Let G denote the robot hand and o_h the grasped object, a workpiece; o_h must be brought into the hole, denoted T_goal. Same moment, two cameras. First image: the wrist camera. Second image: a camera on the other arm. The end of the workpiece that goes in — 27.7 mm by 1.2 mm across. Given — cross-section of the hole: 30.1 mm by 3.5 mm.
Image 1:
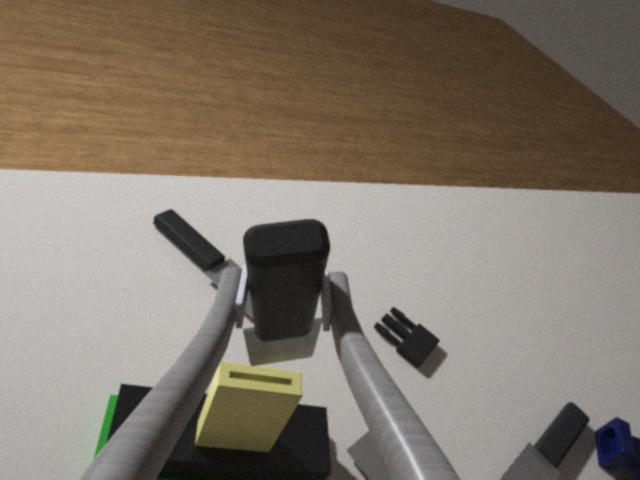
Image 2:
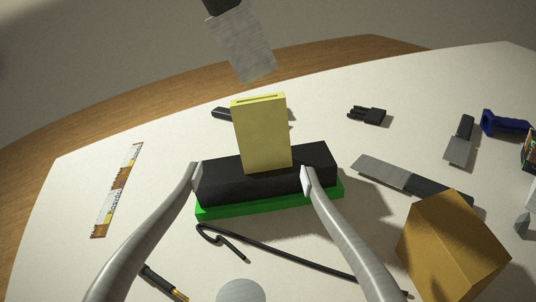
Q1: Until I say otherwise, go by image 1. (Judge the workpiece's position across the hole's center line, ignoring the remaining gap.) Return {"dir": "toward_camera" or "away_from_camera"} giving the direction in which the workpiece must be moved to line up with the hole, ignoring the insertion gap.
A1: {"dir": "toward_camera"}
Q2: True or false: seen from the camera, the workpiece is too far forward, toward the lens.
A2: False
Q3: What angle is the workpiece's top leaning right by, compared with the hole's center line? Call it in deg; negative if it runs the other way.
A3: -6
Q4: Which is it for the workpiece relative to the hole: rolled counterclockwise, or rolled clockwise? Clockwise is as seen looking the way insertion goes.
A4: counterclockwise
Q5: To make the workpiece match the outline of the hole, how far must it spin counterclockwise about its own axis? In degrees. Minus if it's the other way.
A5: -11
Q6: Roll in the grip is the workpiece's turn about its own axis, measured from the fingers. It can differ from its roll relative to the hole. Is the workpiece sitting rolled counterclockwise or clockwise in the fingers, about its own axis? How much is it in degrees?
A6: counterclockwise, 11 deg
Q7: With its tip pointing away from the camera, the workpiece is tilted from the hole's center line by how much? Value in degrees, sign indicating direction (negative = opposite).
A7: 25
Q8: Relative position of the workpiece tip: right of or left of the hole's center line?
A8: right
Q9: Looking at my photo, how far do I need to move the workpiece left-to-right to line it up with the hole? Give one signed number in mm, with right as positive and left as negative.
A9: -4.8 mm
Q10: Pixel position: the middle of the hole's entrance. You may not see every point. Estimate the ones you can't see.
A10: (261, 378)
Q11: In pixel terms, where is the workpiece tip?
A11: (281, 361)
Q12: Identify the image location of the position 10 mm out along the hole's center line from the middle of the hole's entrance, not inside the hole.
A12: (266, 366)
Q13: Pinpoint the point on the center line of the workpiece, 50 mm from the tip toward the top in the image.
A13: (282, 329)
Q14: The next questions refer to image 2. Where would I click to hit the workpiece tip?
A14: (261, 76)
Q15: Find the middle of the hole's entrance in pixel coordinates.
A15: (257, 98)
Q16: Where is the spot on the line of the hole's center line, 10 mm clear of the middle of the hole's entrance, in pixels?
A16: (254, 85)
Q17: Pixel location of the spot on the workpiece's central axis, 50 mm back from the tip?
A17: (231, 17)
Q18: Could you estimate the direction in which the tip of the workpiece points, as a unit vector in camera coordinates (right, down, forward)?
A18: [0.33, 0.51, 0.80]
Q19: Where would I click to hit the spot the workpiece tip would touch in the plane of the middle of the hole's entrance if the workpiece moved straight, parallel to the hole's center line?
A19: (264, 97)
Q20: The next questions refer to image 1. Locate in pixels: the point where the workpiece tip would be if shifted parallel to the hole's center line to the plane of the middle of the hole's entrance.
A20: (272, 379)
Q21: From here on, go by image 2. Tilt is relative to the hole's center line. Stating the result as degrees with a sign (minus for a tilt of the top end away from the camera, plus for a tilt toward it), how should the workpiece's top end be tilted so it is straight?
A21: -21°
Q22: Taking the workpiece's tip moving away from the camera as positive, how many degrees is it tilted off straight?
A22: 21°
